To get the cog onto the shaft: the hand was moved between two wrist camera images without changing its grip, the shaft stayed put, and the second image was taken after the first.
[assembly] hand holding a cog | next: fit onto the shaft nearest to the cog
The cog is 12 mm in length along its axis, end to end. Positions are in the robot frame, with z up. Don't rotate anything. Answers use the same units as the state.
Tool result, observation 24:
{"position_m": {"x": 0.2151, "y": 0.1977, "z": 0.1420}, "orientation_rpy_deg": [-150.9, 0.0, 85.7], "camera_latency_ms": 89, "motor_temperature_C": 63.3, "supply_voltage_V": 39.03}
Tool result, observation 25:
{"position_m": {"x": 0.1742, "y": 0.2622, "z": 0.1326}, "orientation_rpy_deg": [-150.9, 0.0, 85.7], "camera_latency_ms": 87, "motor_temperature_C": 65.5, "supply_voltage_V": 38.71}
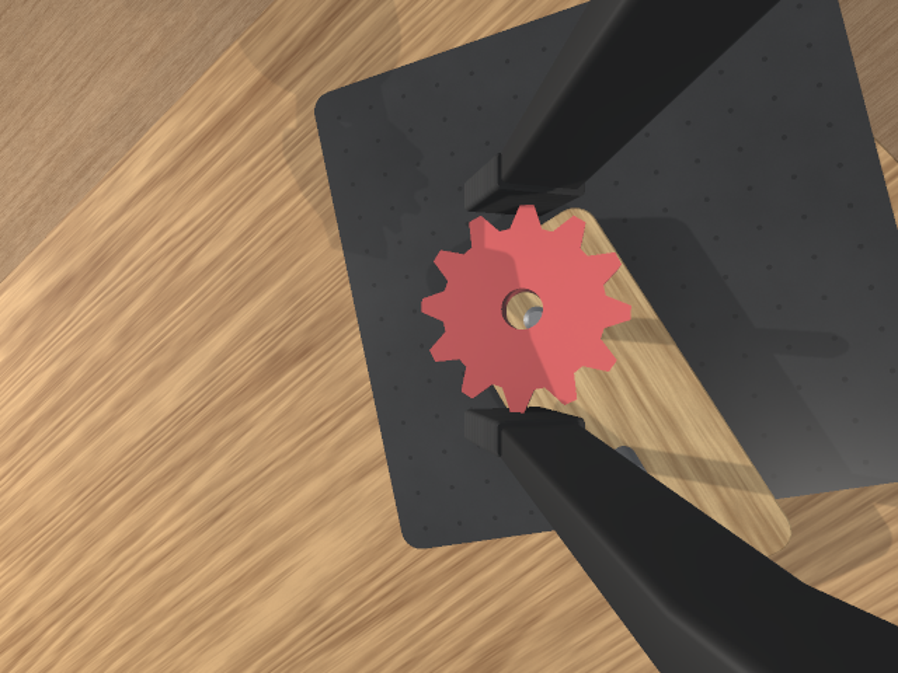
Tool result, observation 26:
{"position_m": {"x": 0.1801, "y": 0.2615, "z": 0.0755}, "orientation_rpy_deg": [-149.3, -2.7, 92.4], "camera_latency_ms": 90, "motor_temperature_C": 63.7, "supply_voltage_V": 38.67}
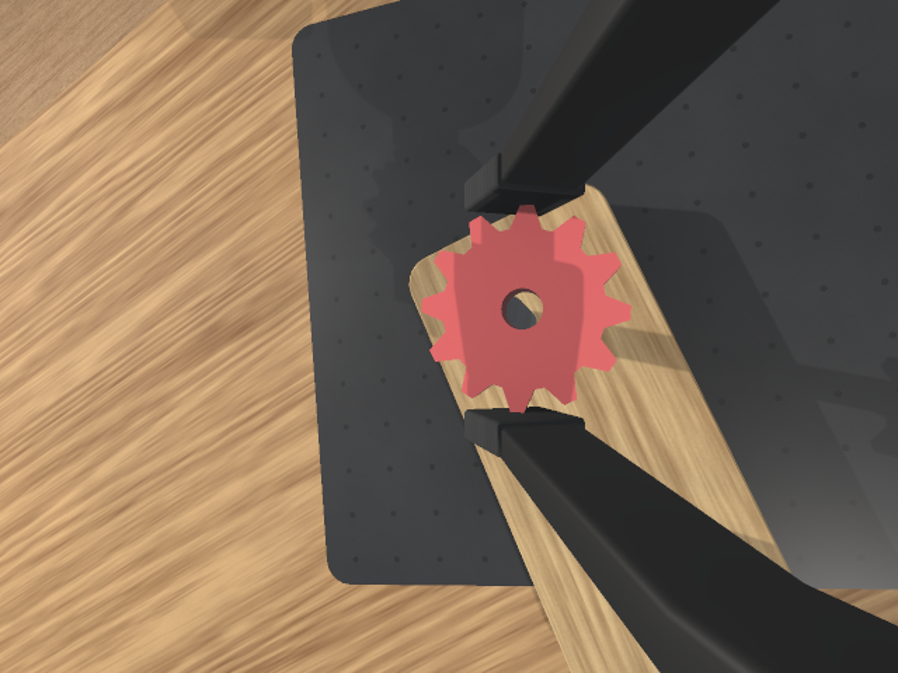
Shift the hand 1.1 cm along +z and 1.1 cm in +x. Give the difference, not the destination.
{"x": 0.0110, "y": 0.0000, "z": 0.0110}

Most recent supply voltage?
38.67 V
